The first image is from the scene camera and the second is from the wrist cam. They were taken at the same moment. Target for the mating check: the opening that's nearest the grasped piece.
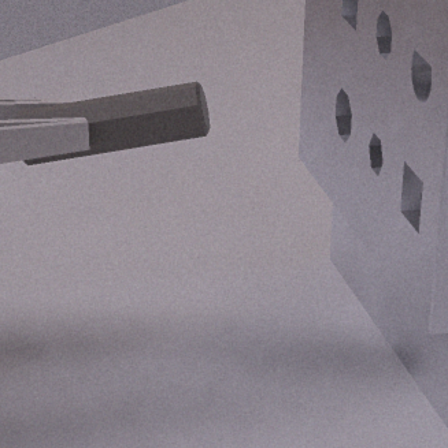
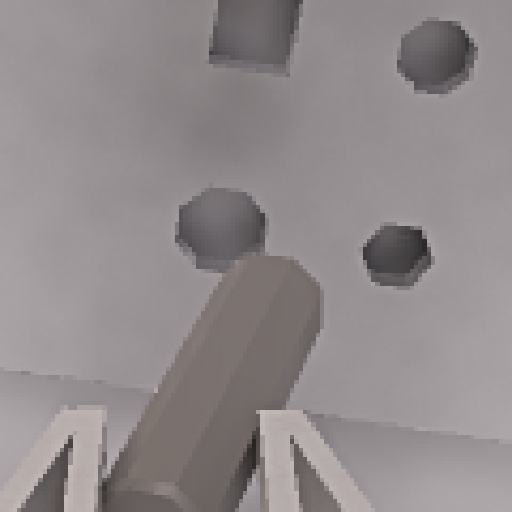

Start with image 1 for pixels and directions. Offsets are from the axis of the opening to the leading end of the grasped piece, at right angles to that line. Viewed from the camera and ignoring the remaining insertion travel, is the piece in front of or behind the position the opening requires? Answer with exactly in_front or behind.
in_front

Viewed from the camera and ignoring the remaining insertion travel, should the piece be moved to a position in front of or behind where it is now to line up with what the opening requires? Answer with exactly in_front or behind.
behind

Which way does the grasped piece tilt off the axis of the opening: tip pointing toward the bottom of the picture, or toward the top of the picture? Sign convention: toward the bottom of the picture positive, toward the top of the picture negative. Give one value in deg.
-6

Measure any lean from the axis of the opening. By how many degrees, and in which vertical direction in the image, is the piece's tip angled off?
6° up

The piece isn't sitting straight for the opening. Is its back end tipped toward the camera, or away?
Away

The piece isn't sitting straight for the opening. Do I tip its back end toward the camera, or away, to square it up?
Toward
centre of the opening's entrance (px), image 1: (343, 115)
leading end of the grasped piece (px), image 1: (205, 108)
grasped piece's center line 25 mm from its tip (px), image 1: (90, 127)
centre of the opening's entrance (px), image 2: (221, 230)
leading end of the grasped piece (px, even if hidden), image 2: (275, 295)
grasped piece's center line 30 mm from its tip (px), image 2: (188, 463)
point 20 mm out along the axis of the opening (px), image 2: (225, 290)
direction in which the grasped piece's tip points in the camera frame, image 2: [0.34, -0.42, 0.84]
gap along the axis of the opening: 0.0329 m
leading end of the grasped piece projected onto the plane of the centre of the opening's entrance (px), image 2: (261, 195)
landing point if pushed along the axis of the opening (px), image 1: (350, 99)

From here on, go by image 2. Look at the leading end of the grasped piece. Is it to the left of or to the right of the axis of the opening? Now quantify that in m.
right, 0.0055 m

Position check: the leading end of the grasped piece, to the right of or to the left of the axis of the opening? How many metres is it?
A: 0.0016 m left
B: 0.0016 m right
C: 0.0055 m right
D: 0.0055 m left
C
